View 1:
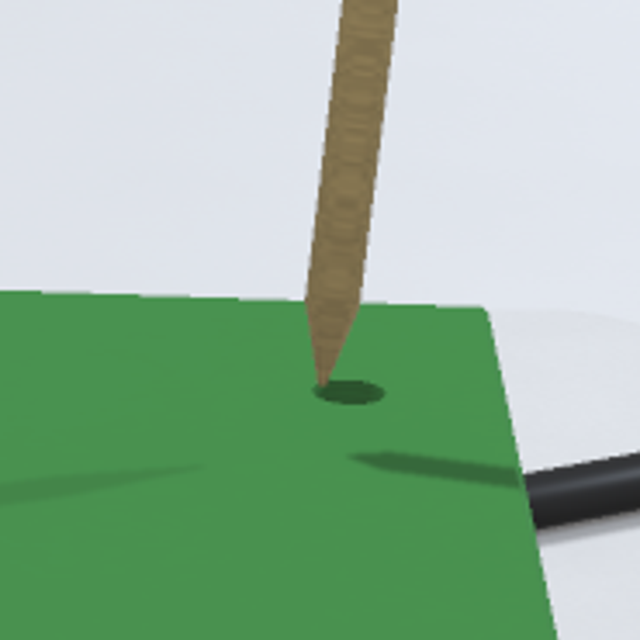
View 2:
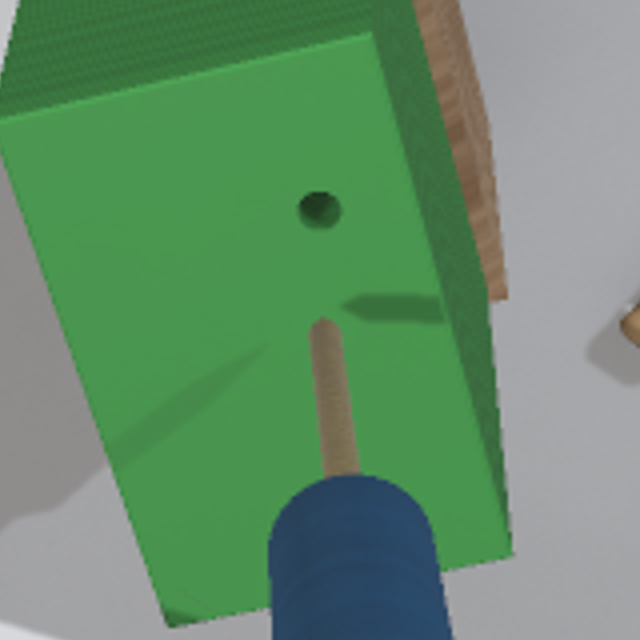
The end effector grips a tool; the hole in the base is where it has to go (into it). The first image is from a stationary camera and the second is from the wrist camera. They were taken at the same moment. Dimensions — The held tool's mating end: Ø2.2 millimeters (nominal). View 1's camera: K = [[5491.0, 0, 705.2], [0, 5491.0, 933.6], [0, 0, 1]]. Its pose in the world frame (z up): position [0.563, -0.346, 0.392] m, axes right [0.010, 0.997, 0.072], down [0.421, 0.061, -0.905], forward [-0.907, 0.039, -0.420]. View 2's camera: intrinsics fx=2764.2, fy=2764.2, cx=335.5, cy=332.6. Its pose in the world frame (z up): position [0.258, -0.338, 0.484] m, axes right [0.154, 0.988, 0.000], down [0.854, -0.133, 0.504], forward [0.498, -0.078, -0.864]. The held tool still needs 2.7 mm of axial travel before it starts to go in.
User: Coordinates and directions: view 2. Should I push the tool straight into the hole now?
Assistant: Not yet. Swing the tool's rear end 3° to the left and 10° further from the camera, pivoting on its tip. Move the tool 7 mm nearer to the camera. Then push it straight in.
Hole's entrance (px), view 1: [349, 392]
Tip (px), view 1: [322, 385]
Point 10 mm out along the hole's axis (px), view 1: [359, 160]
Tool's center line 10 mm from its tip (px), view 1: [353, 138]
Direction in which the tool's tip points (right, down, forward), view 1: [-0.14, 0.96, 0.26]
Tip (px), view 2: [322, 318]
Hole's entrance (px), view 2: [319, 211]
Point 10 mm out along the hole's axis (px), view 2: [318, 281]
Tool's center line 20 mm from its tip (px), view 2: [336, 426]
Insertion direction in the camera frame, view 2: [0.00, -0.50, 0.86]
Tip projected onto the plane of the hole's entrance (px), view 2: [323, 299]
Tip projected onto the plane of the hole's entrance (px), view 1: [319, 447]
